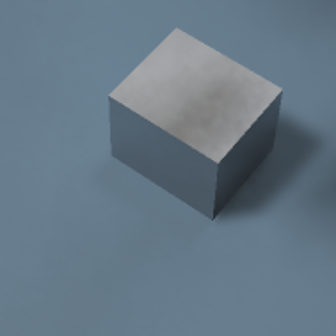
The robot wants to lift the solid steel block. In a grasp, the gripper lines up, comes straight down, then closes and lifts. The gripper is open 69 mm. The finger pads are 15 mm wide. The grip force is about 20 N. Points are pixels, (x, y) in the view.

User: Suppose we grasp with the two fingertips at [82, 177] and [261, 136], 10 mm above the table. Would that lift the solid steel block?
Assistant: No.
